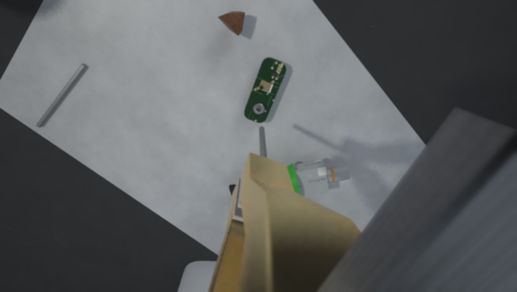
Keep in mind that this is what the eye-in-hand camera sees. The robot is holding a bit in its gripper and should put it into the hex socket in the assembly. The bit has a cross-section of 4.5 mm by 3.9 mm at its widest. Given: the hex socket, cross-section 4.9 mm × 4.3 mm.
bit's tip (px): (261, 128)
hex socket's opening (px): (258, 109)
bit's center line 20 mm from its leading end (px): (262, 140)
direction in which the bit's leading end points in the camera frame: [-0.02, -0.46, 0.89]
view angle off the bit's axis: 24°
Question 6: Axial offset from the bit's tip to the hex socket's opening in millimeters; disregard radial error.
Unclear at this size: probably 24 to 46 mm. A closer look would settle it.
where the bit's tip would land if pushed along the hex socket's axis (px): (261, 116)
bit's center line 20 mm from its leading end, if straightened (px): (261, 139)
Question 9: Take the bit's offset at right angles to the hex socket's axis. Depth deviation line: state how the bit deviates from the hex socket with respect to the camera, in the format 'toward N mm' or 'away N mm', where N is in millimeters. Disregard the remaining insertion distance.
away 6.6 mm
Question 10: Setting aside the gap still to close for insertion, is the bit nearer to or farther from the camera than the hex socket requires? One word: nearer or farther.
farther
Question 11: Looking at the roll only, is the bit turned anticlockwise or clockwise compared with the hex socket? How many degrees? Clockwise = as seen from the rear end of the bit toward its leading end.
Can't tell exactly from this view: somewhere between 19° clockwise and 27° anticlockwise. A closer look or another angle would help.
